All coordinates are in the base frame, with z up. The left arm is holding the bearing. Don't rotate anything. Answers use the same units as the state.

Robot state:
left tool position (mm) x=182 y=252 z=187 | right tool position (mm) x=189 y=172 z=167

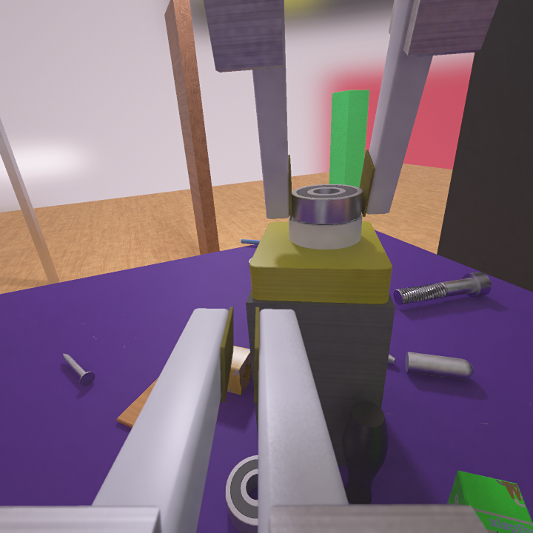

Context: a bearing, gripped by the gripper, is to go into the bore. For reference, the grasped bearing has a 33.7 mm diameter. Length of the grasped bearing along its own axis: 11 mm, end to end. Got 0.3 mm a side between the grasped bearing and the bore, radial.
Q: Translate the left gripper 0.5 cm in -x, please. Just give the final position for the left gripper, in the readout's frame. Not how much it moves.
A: x=177 y=252 z=187
